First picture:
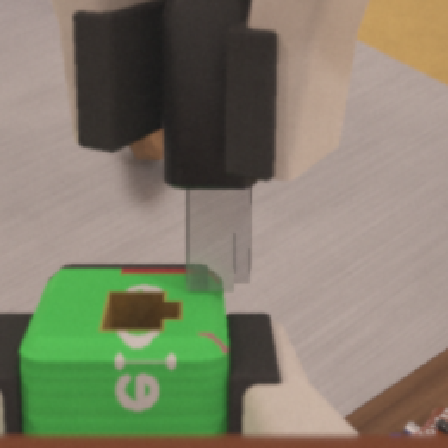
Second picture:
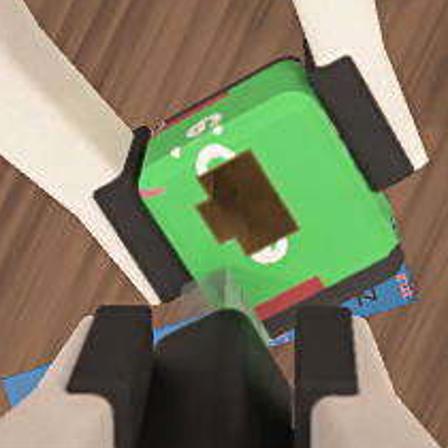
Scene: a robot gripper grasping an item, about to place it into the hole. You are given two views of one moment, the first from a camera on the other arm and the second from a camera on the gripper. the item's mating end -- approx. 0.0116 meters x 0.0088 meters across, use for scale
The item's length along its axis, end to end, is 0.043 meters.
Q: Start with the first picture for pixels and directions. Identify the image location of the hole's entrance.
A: (134, 310)
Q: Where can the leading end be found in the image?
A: (210, 277)
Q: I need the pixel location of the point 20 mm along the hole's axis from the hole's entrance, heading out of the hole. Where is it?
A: (132, 161)
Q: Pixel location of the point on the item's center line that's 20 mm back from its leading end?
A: (211, 140)
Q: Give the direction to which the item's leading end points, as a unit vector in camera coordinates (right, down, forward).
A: [0.00, 0.98, 0.22]
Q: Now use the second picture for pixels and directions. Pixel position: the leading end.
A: (225, 310)
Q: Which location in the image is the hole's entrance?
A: (248, 203)
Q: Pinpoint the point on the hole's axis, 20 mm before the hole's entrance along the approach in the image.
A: (247, 276)
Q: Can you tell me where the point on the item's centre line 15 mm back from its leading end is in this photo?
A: (222, 372)
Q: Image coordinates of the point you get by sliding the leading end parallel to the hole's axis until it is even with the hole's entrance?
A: (225, 309)
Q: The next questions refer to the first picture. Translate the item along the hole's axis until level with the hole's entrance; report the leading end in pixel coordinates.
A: (210, 278)
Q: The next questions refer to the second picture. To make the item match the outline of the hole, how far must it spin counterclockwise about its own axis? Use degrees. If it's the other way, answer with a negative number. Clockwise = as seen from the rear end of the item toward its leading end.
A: 2
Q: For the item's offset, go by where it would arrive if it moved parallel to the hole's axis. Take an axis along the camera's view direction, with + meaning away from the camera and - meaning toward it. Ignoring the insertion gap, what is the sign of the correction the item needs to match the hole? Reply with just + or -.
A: -
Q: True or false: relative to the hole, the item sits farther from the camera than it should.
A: True
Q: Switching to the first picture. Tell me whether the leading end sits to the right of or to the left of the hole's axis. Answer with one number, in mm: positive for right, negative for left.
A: 10.4
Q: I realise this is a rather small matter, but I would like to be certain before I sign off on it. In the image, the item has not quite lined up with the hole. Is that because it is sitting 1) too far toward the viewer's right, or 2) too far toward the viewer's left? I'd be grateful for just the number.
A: 1
